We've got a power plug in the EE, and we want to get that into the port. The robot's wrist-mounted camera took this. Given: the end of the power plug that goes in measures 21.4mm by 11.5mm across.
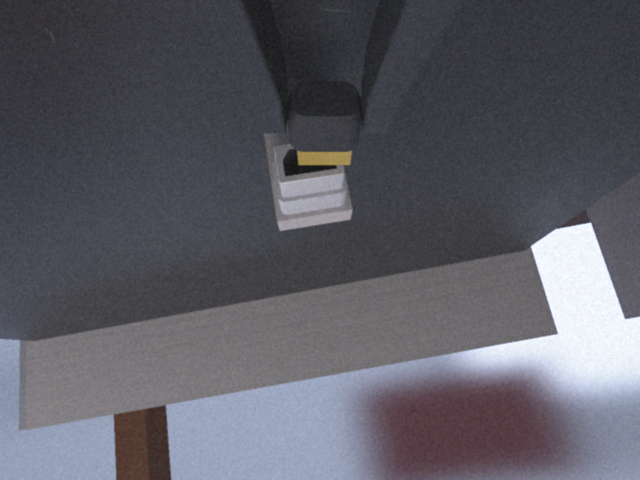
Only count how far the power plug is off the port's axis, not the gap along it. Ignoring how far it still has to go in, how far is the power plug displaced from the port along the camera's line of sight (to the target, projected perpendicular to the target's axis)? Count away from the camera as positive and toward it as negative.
+2 mm
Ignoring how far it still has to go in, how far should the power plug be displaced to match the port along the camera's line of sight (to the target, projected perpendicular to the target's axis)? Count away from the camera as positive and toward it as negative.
-2 mm
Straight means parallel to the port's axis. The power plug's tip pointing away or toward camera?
toward
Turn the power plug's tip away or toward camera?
away
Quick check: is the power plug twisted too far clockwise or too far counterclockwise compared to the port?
clockwise
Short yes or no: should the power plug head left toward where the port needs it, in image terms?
Yes
